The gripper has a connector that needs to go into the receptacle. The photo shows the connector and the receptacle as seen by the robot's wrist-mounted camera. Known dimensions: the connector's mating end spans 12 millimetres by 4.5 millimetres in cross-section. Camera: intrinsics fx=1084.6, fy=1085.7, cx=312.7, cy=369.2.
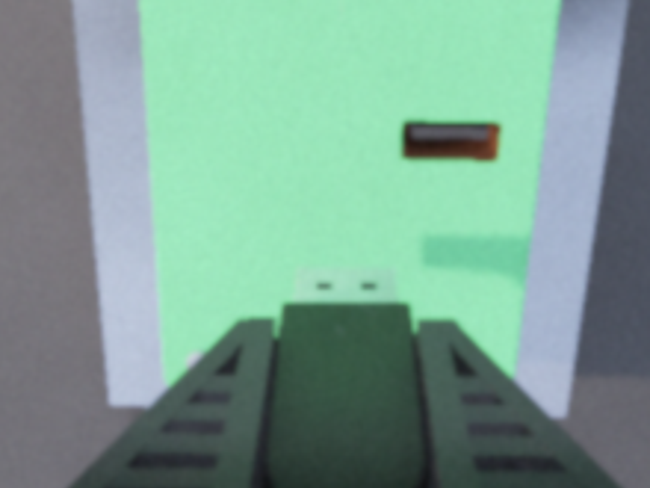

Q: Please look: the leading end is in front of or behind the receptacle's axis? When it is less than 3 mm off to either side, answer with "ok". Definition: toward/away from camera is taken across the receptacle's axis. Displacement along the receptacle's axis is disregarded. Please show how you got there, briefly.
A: Leading end at (346, 283), receptacle at (450, 141)
Gap along the axis ≈ 14.1 mm
Pushed straight in, it lands at (346, 238)
Its miss has a component of 83.6 px away from the viewer
Scale that way ≈ 7.24 px/mm
Offset = 83.6 / 7.24 = 11.5 mm
=> behind

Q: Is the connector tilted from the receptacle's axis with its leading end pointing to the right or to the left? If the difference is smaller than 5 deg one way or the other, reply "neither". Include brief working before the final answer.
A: Leading end at (346, 283)
30 mm back along its center line: (345, 411)
If it were straight, that would be at (345, 411)
The difference has a component of 0.0 px to the left
At about 10.08 px/mm, that's 0.0 / 10.08 = 0.0 mm
Its rear end leans asin(0.0 / 30) = 0° that way
=> neither

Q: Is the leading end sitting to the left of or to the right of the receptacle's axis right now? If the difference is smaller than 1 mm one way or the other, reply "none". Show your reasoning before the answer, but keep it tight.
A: Leading end at (346, 283), receptacle at (450, 141)
Gap along the axis ≈ 14.1 mm
Pushed straight in, it lands at (346, 238)
Its miss has a component of 113.8 px to the left
Scale that way ≈ 7.66 px/mm
Offset = 113.8 / 7.66 = 14.9 mm
=> left
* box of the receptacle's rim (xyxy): [399, 119, 502, 162]
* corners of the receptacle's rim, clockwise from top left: (401, 119), (502, 122), (498, 162), (399, 160)
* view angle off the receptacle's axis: 18 deg
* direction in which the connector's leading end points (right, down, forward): [0.03, -0.49, 0.87]
